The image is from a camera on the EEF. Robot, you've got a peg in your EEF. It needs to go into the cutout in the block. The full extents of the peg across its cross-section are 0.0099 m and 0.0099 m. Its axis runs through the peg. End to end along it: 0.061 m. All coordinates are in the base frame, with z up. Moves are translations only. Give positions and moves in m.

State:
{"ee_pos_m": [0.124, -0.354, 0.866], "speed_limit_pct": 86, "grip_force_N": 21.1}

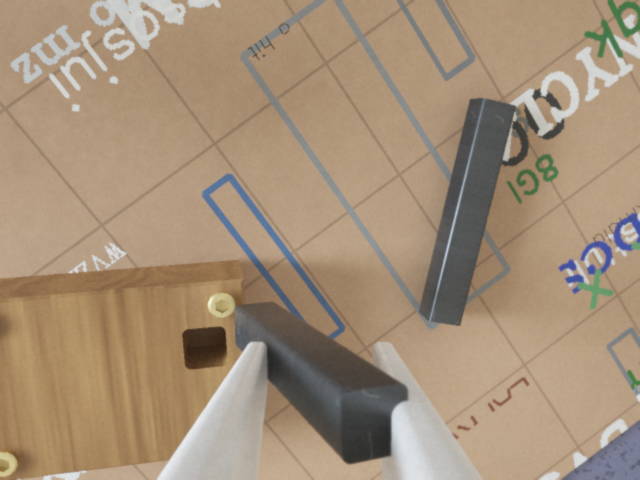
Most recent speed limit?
86%
